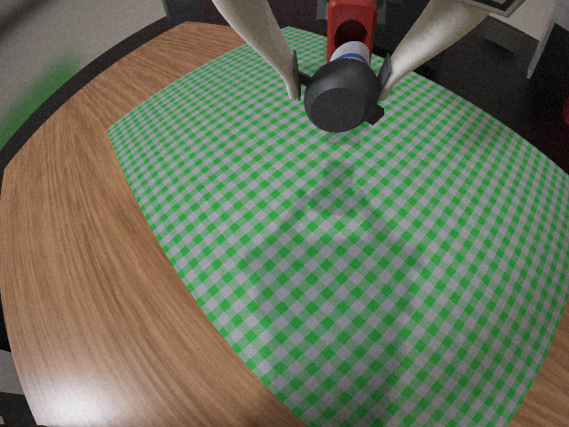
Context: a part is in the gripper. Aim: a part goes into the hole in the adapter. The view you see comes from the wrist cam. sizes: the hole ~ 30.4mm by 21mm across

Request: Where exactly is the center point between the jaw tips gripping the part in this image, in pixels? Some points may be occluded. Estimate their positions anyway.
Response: (337, 92)
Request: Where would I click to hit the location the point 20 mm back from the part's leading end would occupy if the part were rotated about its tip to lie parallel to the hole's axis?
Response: (349, 78)
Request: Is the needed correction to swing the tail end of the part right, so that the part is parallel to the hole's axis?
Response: yes
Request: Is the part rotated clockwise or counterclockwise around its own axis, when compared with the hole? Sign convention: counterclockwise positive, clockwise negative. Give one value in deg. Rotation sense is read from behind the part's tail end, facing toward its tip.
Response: -27
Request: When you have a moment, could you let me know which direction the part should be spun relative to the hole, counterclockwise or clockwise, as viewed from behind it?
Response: Counterclockwise
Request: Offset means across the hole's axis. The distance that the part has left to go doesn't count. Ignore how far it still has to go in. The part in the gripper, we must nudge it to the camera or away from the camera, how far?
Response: To the camera, 3.7 mm.
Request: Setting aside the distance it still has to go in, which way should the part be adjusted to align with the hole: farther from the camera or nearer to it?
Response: Nearer
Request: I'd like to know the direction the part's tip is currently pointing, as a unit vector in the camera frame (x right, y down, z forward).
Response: [0.19, -0.87, 0.45]
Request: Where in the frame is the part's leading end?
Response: (349, 60)
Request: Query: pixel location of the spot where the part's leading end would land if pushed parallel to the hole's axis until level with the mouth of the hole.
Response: (349, 45)
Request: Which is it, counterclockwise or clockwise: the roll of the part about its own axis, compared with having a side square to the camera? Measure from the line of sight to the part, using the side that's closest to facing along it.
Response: clockwise
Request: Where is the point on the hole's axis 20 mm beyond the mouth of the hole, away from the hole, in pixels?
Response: (351, 56)
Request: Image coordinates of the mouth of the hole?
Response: (351, 40)
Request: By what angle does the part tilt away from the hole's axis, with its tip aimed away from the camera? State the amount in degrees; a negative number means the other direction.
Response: 1
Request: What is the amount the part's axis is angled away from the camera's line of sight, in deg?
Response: 30
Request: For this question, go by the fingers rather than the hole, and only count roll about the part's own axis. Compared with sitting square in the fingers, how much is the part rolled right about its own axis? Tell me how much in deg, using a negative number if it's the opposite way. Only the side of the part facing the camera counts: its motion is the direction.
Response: 27
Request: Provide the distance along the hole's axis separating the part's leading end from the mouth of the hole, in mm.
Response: 18.4
